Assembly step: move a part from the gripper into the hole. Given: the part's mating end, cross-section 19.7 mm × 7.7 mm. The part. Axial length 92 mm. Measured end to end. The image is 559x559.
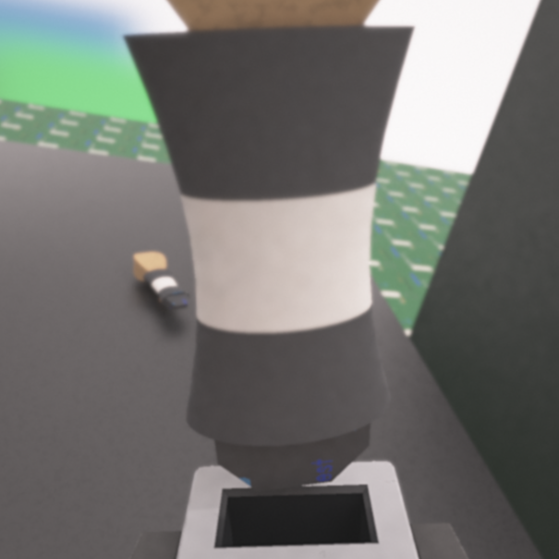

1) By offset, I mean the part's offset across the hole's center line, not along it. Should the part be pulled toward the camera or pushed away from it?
pulled
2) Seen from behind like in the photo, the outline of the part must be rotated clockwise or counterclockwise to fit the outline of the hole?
clockwise
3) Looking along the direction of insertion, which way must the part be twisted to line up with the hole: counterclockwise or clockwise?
clockwise
